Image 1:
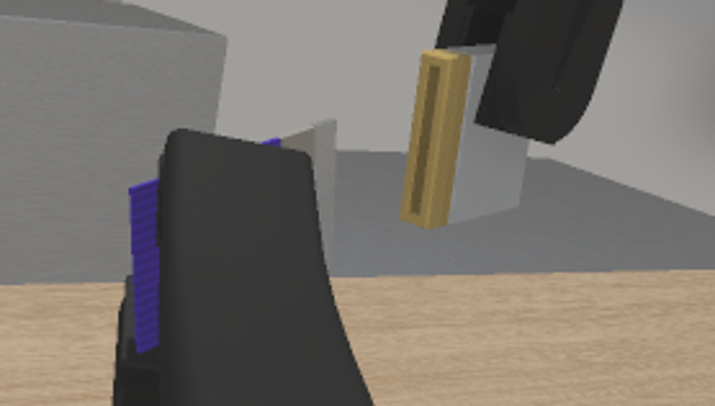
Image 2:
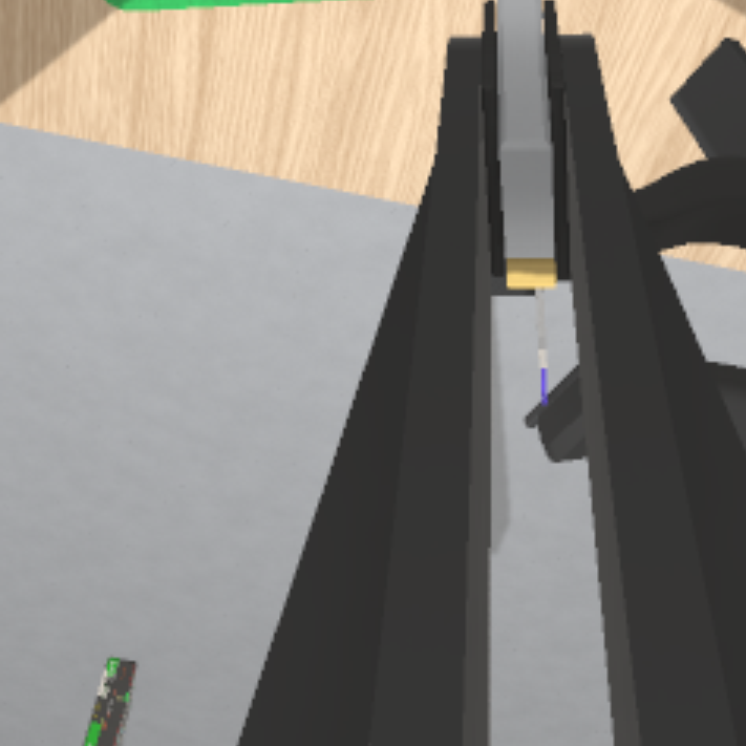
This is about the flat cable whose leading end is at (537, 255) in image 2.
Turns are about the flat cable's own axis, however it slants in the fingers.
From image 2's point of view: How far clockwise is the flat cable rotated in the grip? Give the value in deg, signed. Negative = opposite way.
22
